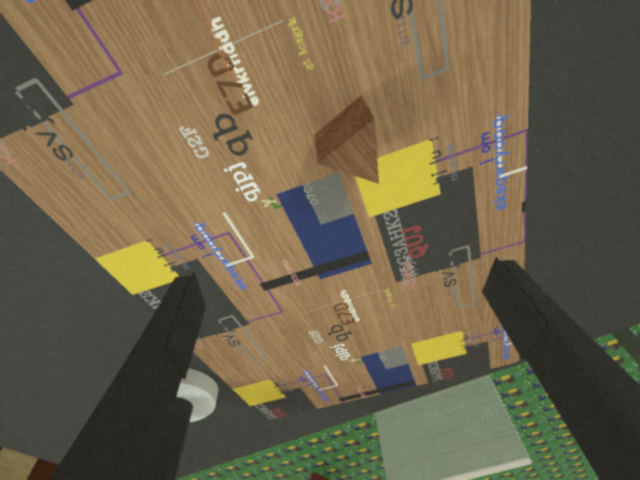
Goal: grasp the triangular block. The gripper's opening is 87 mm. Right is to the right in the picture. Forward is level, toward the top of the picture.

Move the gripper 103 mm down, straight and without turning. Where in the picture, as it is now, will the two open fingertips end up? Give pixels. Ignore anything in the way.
(244, 151) and (403, 145)

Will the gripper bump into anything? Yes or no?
No

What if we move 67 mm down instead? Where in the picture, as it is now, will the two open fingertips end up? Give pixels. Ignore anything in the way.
(234, 182) and (422, 175)

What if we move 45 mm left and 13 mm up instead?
(17, 332) and (348, 314)

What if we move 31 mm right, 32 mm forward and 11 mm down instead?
(300, 173) and (614, 160)
